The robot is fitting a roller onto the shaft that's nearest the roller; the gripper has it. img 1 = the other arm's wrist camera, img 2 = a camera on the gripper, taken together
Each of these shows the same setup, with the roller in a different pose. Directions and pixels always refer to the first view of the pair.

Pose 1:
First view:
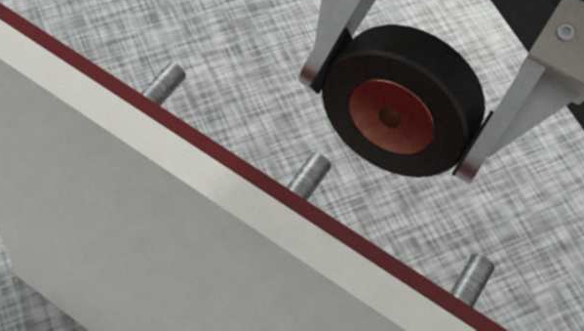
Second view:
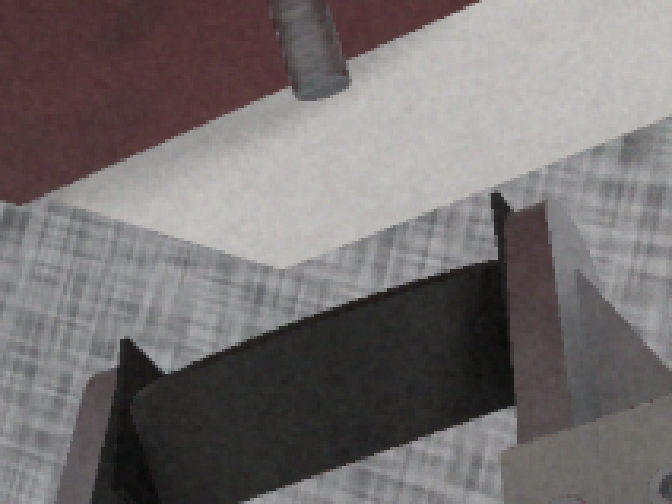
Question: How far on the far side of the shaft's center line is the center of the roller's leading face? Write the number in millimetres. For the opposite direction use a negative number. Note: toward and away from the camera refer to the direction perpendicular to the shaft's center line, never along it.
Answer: 1.0
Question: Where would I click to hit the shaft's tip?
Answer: (321, 161)
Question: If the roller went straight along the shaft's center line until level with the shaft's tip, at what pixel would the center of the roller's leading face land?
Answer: (345, 181)
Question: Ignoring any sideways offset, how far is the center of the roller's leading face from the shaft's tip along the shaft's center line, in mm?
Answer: 21.8 mm

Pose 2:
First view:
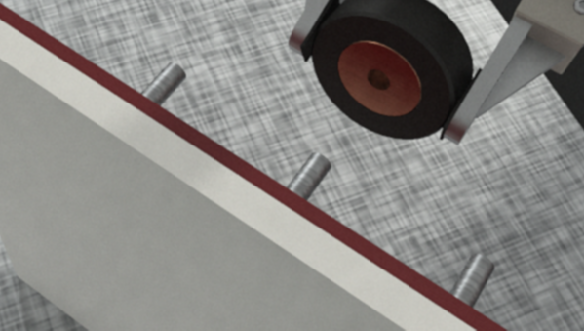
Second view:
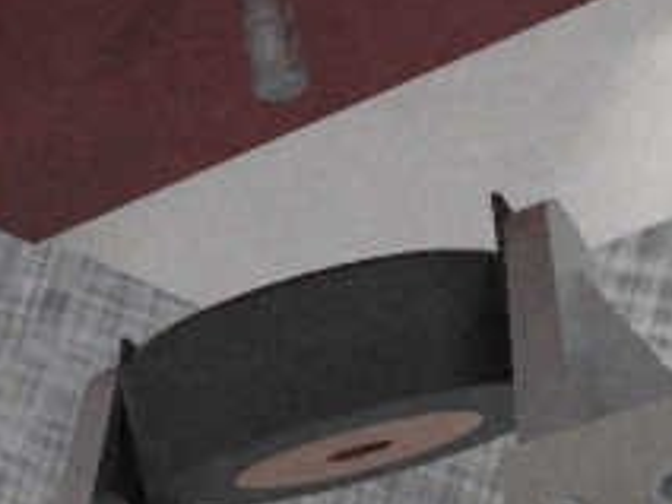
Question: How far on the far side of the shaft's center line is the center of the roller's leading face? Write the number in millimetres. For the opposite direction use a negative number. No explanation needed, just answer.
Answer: -2.2
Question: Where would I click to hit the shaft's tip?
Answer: (321, 161)
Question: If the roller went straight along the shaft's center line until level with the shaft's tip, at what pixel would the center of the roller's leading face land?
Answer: (321, 156)
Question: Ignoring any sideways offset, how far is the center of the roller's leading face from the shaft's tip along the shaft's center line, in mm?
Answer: 27.1 mm

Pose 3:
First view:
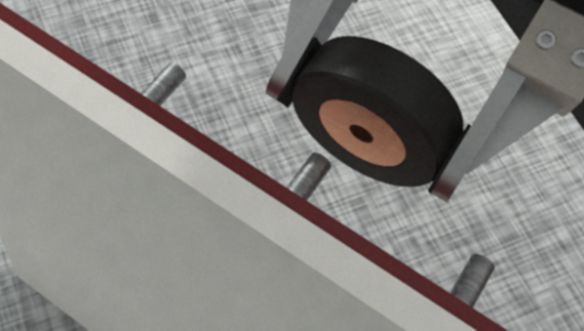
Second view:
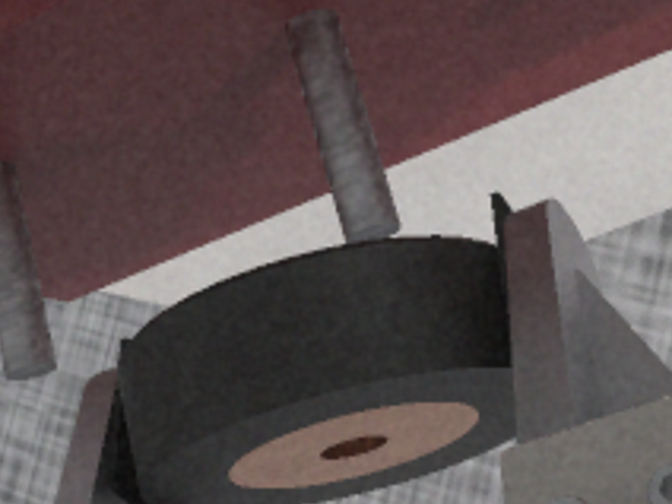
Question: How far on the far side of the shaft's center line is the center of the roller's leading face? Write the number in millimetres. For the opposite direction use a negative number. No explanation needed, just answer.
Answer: -7.5
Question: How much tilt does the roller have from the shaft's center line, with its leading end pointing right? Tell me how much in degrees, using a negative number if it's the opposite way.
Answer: 2
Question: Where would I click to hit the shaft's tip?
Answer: (321, 161)
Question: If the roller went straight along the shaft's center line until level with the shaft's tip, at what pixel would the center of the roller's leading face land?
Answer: (343, 158)
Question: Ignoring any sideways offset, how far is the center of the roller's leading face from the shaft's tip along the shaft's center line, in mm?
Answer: 8.1 mm

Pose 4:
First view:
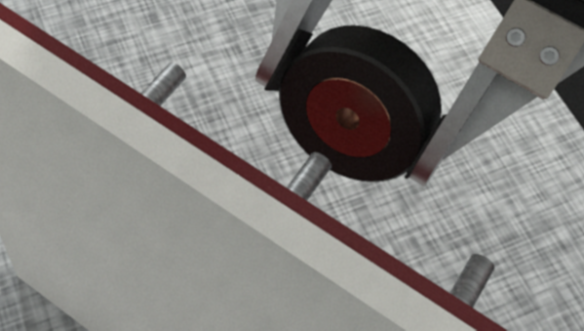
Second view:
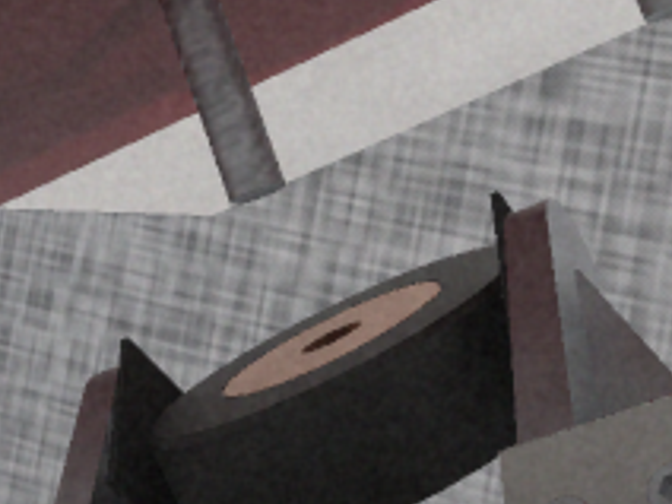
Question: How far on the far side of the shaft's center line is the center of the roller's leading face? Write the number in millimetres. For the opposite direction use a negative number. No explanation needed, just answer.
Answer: 2.1
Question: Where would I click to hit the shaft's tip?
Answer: (321, 161)
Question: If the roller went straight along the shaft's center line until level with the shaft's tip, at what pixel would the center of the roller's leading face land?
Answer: (315, 162)
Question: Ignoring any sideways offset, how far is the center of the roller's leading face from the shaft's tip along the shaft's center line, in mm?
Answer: 15.1 mm

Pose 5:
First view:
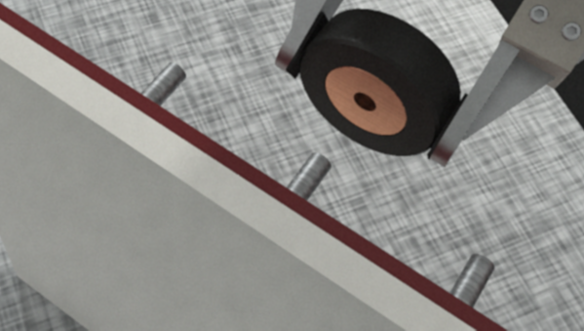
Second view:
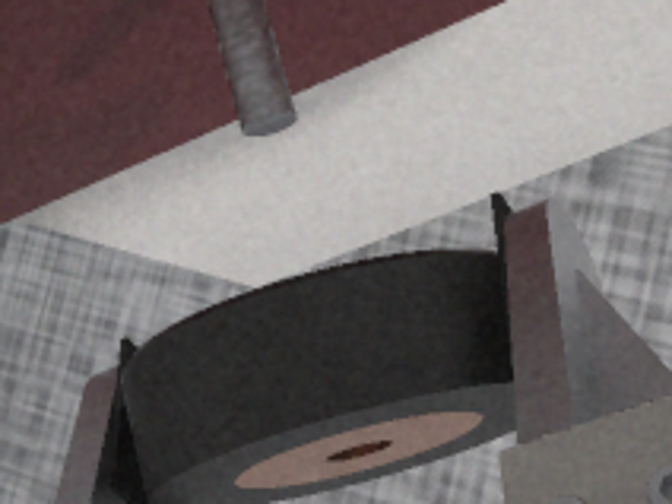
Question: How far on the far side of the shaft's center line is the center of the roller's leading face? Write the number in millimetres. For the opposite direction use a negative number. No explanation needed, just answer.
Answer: 0.0
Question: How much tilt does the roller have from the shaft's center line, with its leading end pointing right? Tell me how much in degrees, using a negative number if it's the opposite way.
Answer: 0
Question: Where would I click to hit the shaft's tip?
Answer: (321, 161)
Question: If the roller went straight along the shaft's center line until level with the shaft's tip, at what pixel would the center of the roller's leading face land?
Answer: (321, 161)
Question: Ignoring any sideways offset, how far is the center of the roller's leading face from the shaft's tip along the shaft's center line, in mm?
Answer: 20.8 mm

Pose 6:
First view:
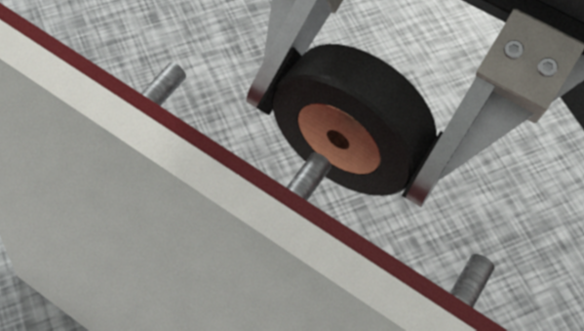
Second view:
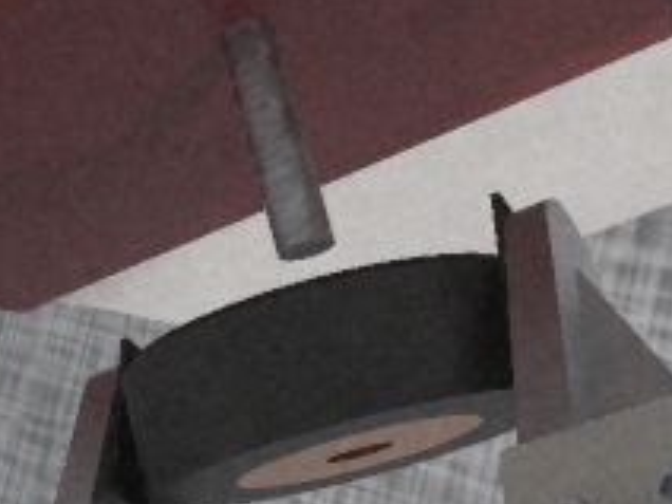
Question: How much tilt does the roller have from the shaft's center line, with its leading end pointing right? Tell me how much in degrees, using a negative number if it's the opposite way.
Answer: -1
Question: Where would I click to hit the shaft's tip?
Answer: (321, 161)
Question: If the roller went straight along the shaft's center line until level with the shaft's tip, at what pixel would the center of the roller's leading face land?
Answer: (321, 161)
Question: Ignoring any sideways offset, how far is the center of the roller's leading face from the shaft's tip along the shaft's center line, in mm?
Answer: 7.4 mm
